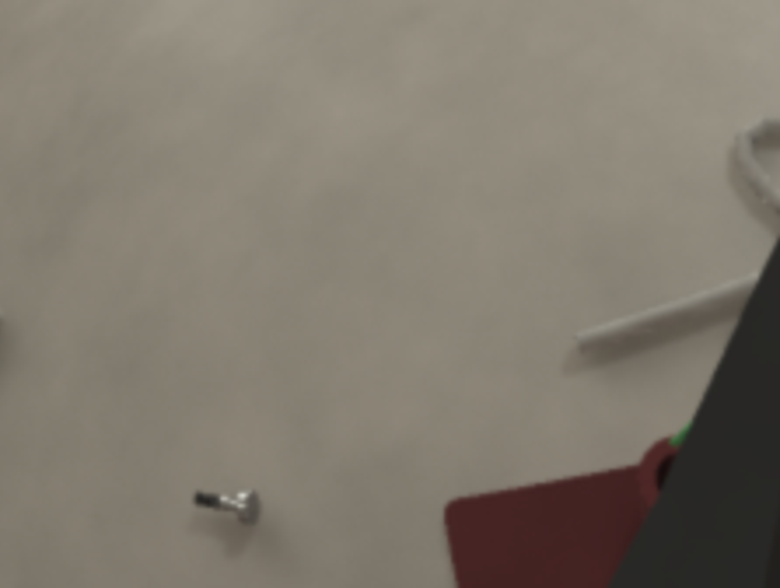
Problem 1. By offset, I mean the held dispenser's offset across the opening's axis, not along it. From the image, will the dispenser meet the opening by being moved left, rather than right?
No
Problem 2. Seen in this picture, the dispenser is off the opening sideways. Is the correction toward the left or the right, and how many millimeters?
Toward the right, 2.5 mm
